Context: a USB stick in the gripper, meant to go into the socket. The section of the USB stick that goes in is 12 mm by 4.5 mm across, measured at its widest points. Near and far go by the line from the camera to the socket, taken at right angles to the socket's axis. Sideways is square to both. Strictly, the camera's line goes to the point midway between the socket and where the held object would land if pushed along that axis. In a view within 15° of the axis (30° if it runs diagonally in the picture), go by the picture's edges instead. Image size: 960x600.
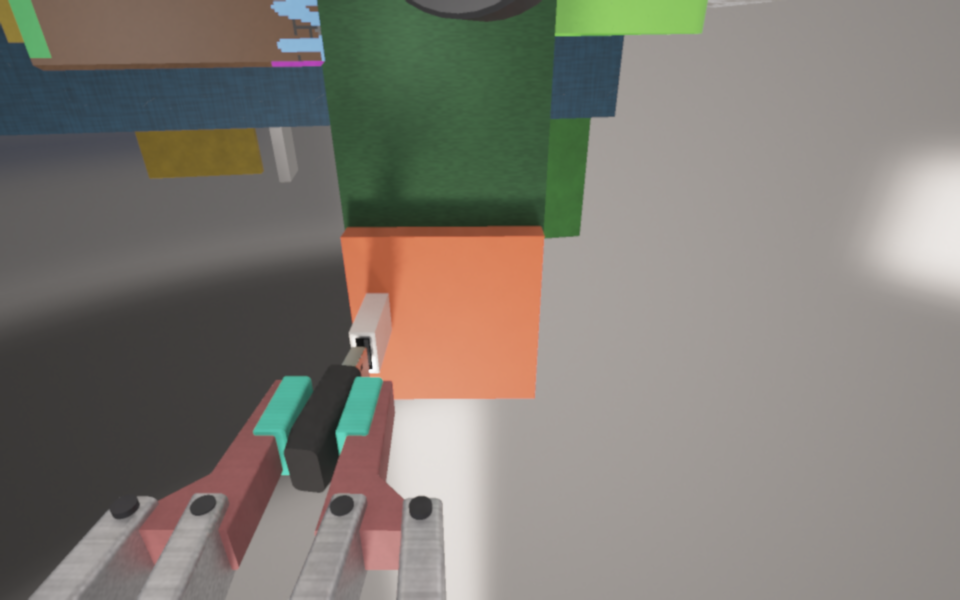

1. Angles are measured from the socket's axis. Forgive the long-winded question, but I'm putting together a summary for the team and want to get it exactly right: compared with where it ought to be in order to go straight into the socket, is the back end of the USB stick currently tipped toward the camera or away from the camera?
Away
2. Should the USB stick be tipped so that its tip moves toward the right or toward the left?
Its tip should move toward the left.
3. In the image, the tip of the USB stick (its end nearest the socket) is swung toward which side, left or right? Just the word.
right
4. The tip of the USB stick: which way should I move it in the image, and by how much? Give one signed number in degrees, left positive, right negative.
5.3°
